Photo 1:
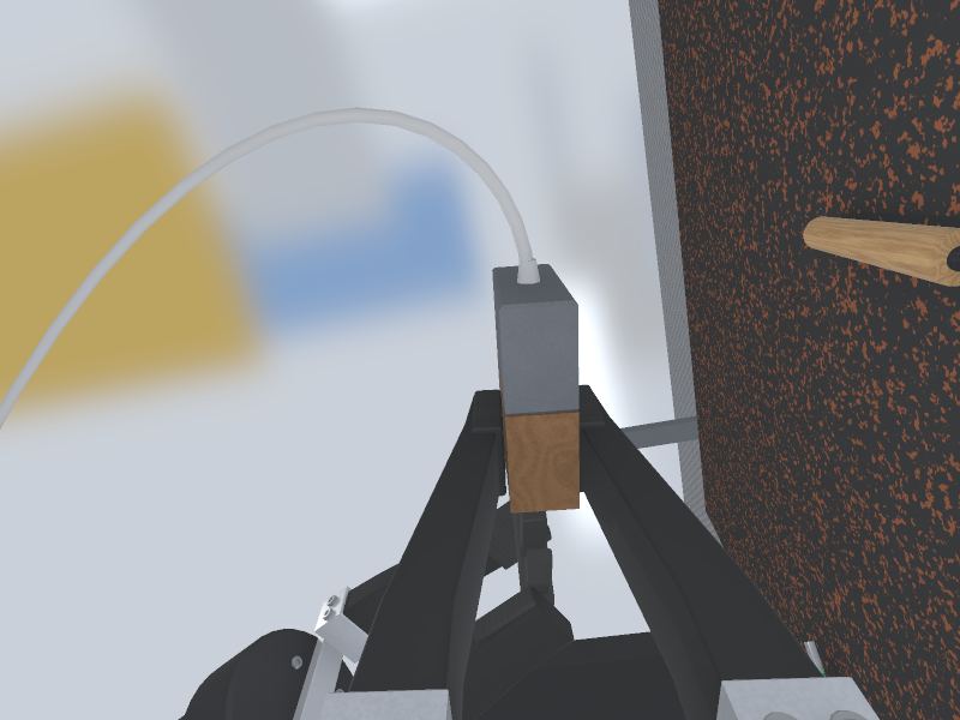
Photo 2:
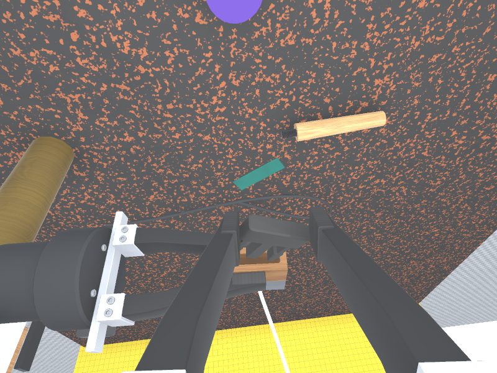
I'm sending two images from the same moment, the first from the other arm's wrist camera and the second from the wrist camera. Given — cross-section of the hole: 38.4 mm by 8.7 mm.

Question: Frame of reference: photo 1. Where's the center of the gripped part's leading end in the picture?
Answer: (533, 509)

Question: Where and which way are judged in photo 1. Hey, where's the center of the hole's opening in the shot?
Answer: (535, 464)

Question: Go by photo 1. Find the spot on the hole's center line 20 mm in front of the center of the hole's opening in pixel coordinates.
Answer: (537, 518)

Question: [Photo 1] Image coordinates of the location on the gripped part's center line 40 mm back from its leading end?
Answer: (532, 559)

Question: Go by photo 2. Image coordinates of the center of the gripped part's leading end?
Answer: (250, 253)

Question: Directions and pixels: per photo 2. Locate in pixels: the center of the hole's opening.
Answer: (254, 258)

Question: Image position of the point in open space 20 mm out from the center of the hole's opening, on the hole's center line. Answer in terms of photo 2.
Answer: (252, 248)

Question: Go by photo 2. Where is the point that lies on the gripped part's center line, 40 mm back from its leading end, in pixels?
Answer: (278, 229)

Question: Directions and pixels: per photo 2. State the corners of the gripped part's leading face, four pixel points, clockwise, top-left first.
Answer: (228, 244), (271, 251), (272, 261), (227, 255)

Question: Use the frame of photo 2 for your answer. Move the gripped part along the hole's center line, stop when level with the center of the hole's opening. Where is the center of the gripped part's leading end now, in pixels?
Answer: (251, 260)

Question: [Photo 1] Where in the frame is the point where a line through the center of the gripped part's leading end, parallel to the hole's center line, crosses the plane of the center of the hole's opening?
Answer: (531, 468)

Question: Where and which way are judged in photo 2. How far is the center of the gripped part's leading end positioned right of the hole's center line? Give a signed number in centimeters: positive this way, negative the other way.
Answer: -0.21

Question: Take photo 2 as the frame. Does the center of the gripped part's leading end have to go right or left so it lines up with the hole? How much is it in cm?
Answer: right, 0.21 cm

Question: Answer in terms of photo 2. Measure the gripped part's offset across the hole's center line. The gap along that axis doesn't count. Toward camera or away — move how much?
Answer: 1.2 mm away from the camera.

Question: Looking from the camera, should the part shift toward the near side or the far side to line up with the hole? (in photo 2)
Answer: Far side

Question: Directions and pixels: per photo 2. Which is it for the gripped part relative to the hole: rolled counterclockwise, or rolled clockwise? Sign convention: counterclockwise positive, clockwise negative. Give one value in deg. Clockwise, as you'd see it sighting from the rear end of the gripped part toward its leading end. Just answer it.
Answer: -1

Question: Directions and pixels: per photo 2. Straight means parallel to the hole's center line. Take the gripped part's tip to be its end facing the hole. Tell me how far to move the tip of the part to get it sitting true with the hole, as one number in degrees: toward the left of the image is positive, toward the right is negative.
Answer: -27°
